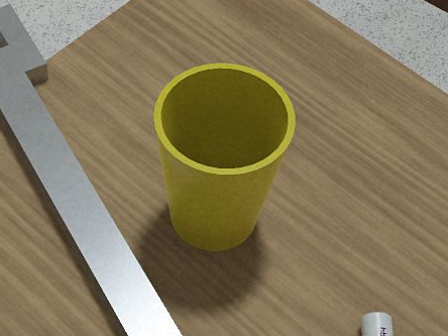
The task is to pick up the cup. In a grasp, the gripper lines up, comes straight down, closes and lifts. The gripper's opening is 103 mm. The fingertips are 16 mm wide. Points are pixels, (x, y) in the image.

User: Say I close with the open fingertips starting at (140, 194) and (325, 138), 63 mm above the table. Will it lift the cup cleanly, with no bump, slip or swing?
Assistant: Yes.
